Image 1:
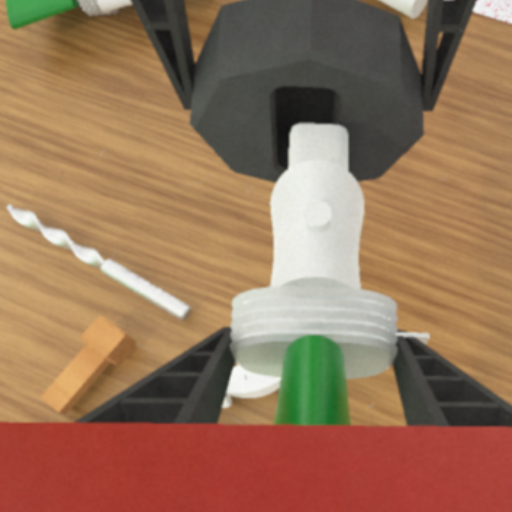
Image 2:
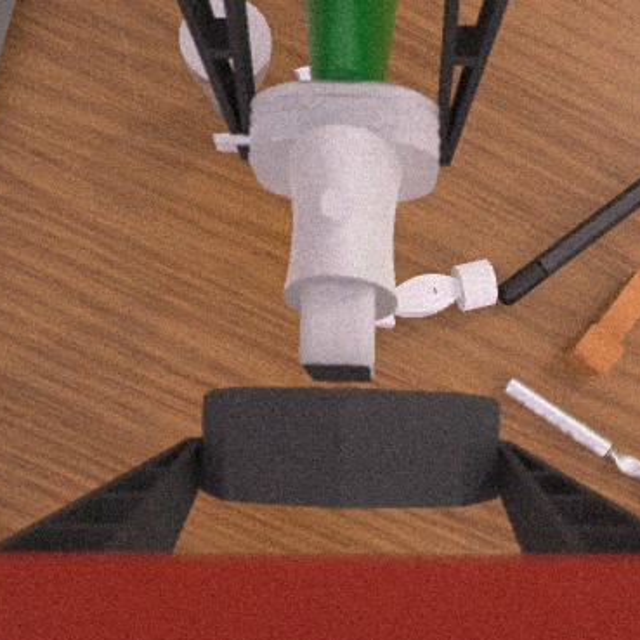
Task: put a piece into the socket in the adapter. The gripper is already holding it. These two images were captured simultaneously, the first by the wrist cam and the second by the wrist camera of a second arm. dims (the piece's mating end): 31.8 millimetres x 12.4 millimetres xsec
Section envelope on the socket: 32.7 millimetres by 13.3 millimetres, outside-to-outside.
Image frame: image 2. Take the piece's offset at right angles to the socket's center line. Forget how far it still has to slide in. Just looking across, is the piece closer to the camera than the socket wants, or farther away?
farther away

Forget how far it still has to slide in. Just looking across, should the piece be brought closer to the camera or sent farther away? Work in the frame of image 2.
closer

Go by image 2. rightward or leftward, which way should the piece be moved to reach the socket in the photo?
rightward

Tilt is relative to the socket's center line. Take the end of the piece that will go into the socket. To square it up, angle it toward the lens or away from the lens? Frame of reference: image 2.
Away from the lens
